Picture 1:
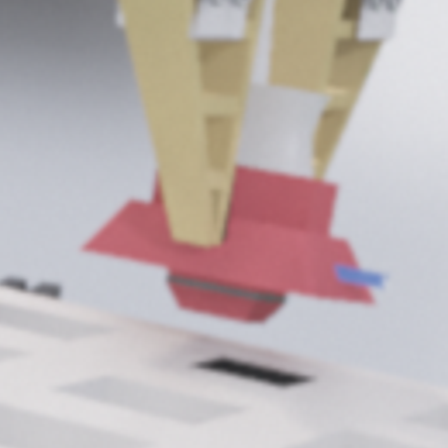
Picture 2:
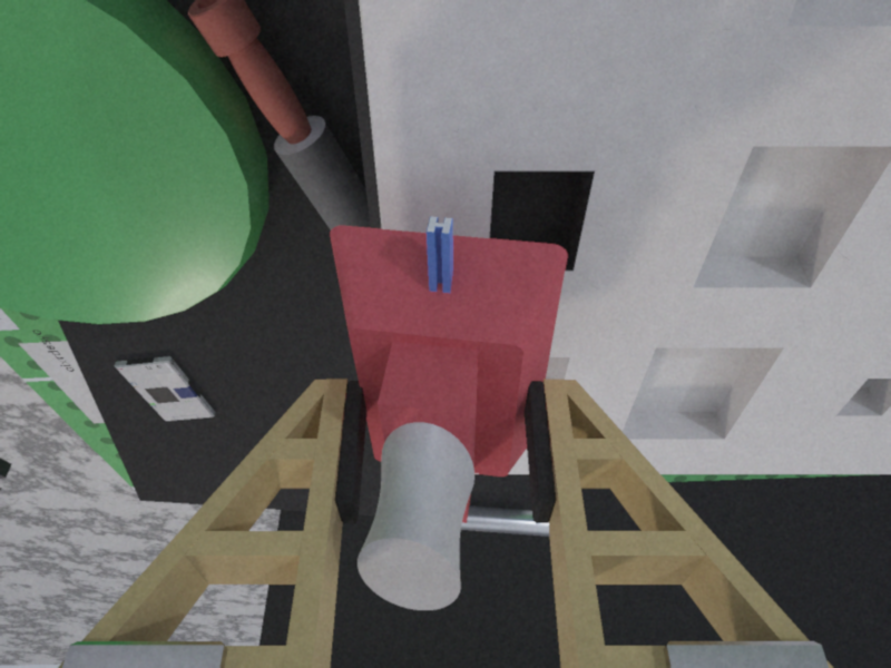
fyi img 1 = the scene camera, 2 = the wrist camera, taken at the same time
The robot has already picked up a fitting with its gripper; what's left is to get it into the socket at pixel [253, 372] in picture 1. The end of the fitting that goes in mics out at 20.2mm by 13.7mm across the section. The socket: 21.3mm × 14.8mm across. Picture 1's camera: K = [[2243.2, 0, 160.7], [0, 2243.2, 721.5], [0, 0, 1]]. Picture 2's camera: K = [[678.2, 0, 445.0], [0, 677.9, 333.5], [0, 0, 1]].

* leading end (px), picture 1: (221, 317)
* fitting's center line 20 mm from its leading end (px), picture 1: (240, 215)
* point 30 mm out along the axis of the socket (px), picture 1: (274, 213)
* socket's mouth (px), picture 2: (536, 224)
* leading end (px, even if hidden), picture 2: (455, 315)
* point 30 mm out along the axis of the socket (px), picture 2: (555, 381)
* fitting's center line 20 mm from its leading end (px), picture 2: (437, 416)
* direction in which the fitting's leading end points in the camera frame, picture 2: [0.14, -0.78, 0.61]
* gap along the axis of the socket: 6.4 mm
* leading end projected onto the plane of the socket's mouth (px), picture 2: (454, 287)
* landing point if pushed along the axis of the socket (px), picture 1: (217, 349)

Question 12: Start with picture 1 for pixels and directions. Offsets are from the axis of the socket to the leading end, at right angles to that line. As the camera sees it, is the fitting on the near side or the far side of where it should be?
the far side

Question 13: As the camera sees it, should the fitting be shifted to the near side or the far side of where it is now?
the near side

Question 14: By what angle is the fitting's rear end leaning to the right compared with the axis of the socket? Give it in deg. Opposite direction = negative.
3

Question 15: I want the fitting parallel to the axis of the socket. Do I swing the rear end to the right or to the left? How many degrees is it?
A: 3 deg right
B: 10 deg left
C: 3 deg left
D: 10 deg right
C

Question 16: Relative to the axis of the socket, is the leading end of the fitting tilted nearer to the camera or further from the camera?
nearer

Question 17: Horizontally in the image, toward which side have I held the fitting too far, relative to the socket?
The left.
